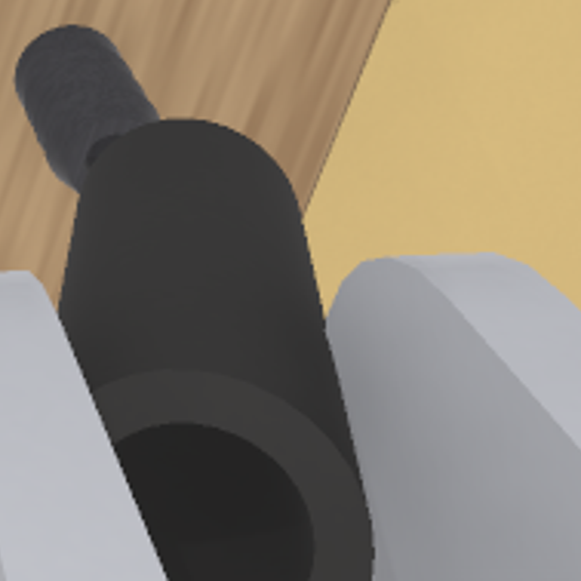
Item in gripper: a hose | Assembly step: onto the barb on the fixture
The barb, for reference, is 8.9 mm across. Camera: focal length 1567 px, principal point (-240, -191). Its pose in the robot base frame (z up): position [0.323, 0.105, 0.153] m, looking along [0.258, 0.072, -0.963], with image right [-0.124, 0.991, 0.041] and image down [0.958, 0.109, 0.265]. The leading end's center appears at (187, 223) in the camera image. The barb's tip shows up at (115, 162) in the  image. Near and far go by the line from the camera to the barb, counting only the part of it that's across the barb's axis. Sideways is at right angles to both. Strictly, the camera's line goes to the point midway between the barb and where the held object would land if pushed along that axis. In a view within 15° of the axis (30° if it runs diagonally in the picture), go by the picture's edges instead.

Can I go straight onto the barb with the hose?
No. Swing the hose's back end 10 degrees right and 17 degrees away from the camera, pivoting on its leading end. Move the hose 2.2 mm left and 1.8 mm away from the camera. Then guide it straight on.
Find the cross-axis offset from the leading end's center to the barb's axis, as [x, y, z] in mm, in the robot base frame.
[2.8, -0.7, 0.0]
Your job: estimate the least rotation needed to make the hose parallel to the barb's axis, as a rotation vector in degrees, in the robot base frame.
[-18, 8, 0]
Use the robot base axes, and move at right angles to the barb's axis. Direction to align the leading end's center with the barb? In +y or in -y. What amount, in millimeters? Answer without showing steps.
-y, 0.7 mm
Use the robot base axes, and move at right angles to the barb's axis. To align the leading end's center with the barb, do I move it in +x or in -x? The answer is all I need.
+x
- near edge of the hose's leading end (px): (138, 125)
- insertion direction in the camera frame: [-0.04, -0.26, 0.96]
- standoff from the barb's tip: 13.1 mm
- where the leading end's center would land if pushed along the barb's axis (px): (131, 128)
